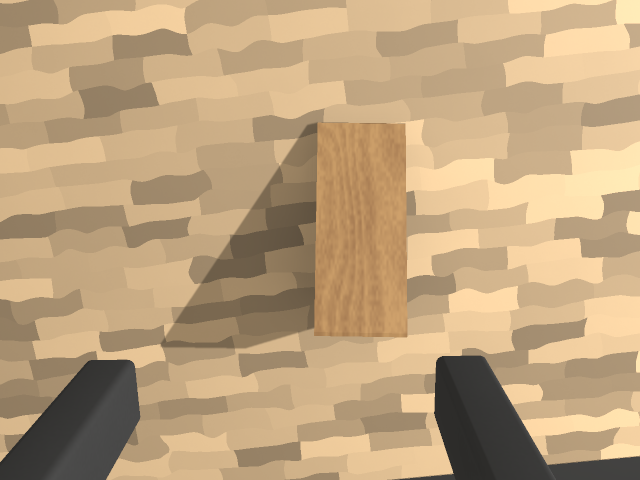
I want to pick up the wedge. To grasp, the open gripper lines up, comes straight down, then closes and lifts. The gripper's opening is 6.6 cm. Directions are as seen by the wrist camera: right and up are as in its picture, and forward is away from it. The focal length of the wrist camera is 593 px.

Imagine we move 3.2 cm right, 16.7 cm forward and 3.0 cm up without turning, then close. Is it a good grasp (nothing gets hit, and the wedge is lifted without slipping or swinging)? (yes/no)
yes

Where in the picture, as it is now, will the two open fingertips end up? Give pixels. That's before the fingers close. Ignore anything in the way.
(303, 246) and (433, 245)

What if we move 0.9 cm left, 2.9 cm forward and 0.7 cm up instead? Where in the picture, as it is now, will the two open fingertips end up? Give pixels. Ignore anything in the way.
(139, 337) and (380, 334)

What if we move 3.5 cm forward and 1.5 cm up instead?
(177, 305) and (409, 302)

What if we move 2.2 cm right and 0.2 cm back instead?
(235, 390) and (534, 387)

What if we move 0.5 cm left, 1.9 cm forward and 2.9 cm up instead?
(145, 258) and (401, 255)

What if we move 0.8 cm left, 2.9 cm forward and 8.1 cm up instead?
(142, 64) and (383, 60)

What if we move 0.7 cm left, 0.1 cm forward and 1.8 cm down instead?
(111, 466) and (403, 463)

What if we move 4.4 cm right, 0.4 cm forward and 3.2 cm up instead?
(336, 244) and (623, 240)
